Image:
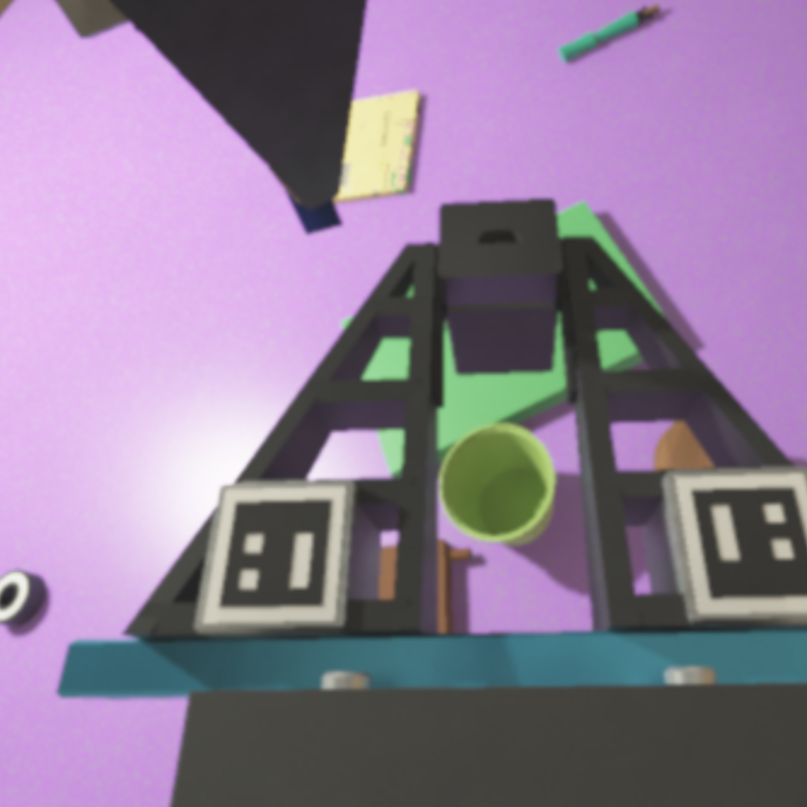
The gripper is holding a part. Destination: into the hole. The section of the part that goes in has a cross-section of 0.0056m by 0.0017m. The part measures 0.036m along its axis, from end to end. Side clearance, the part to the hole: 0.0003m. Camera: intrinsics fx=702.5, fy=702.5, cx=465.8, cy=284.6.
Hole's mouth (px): (498, 236)
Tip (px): (324, 226)
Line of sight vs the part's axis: 42.2°
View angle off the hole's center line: 37.5°
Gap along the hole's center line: 0.0054 m
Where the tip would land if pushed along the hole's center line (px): (332, 248)
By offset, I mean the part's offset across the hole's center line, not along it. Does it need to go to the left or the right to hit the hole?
right
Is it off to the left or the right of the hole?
left
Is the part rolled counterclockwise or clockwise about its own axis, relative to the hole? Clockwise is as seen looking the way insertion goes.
Counterclockwise
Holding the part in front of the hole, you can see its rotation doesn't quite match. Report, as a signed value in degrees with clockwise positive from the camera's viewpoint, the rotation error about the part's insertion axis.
-14.1 degrees
